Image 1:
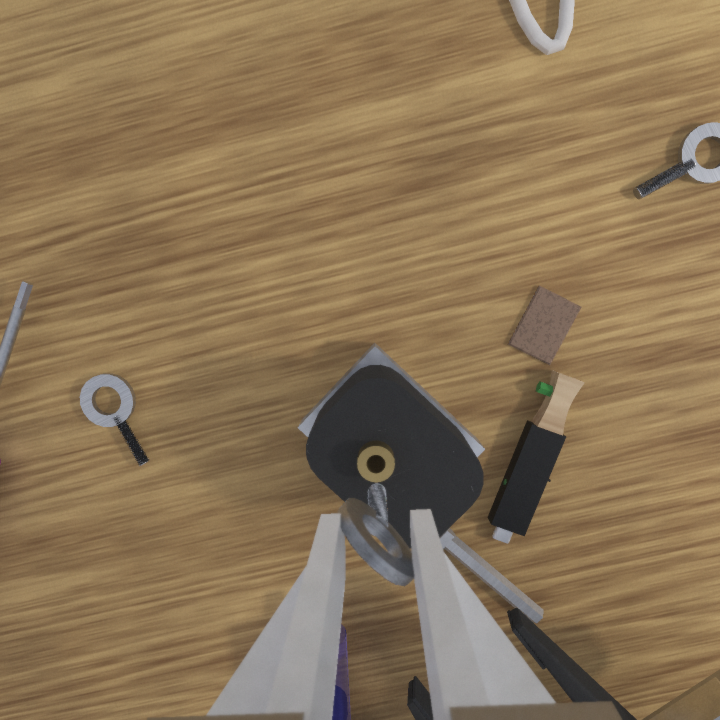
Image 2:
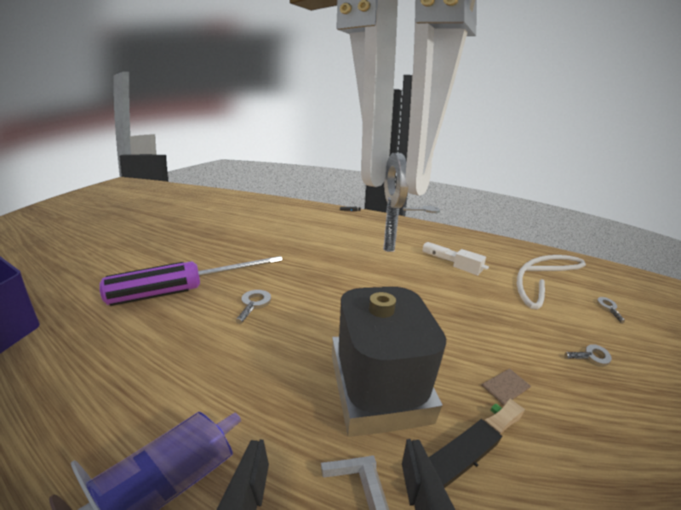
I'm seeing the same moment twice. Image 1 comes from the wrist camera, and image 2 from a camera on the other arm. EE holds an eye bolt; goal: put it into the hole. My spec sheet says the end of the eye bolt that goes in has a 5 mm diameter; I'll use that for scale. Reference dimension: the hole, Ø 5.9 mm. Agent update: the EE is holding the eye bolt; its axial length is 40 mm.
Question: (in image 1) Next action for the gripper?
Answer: It's lined up and straight, so guide it straight in.
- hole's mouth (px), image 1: (375, 464)
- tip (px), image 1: (376, 491)
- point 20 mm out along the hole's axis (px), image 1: (376, 486)
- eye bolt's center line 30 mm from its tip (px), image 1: (377, 542)
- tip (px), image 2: (388, 249)
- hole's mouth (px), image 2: (383, 299)
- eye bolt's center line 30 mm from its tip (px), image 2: (395, 178)
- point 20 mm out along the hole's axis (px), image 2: (387, 258)
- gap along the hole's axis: 23.9 mm
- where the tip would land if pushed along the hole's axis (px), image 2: (383, 299)
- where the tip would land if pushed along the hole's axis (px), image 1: (376, 464)
